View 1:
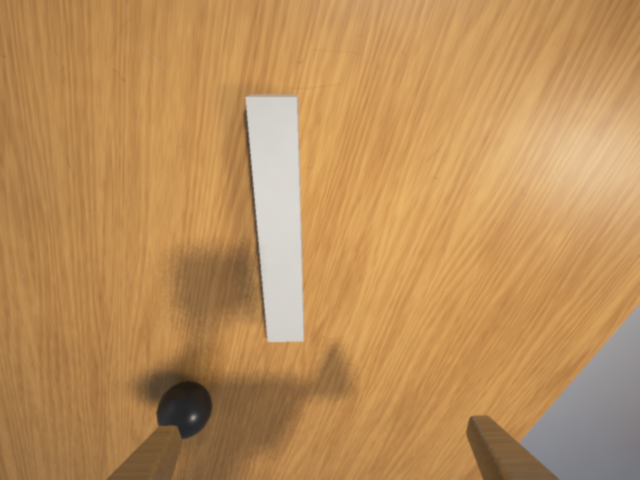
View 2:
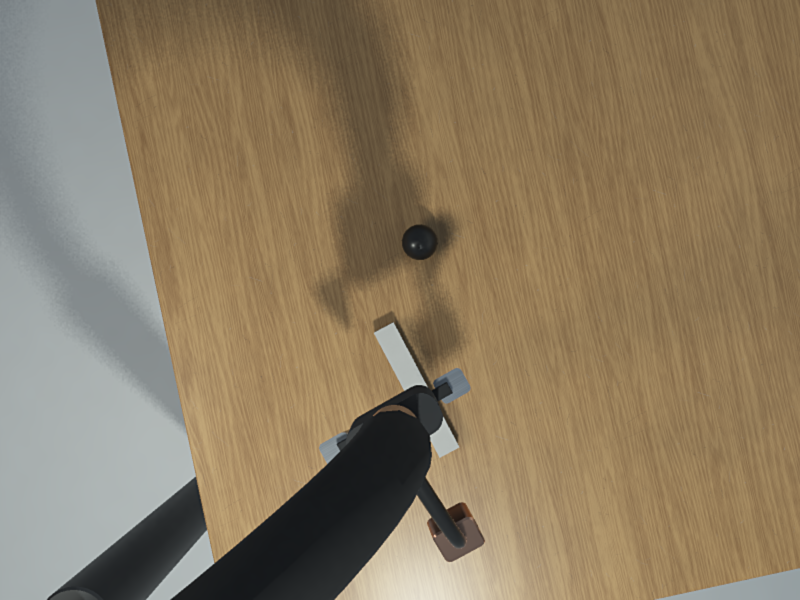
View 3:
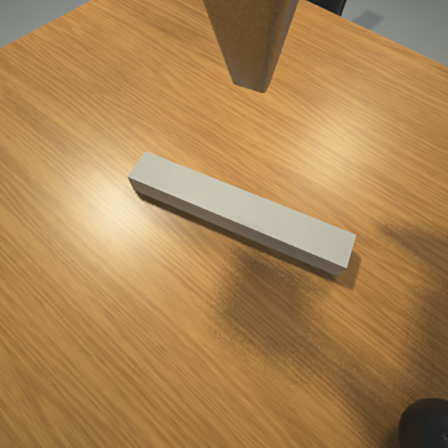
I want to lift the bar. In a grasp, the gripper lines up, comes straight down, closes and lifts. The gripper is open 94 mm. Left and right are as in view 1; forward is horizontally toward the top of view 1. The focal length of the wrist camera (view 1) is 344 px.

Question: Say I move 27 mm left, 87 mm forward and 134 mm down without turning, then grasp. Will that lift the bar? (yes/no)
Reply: yes

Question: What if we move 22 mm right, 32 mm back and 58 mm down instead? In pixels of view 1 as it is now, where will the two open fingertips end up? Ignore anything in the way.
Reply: (273, 364) and (454, 358)

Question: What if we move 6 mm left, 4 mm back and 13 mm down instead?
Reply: (176, 408) and (434, 399)

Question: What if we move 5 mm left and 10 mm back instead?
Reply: (172, 453) and (448, 444)

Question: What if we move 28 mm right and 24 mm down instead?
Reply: (272, 373) and (513, 366)

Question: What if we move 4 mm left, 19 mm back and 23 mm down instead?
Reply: (198, 410) and (426, 402)

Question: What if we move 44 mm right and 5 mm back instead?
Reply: (313, 440) and (594, 430)
